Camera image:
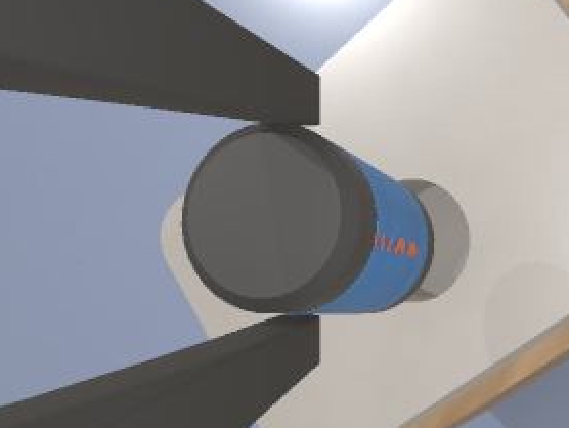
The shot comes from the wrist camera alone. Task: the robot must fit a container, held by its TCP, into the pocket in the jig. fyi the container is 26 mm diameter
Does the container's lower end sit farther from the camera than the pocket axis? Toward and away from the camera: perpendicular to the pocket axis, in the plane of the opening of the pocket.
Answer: no

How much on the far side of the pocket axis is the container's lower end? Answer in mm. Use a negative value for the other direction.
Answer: -4.4

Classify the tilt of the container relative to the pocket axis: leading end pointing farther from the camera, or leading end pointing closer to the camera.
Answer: farther

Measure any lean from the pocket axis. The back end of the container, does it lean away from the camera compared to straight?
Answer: No

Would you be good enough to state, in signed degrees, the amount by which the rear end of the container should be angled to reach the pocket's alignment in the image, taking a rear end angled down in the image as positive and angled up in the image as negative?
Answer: +5°
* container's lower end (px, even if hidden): (368, 244)
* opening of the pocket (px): (410, 240)
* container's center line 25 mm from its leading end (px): (326, 233)
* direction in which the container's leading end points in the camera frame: [0.32, 0.07, 0.94]
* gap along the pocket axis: 30.7 mm
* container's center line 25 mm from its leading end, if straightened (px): (302, 246)
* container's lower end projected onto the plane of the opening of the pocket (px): (429, 243)
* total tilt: 11°
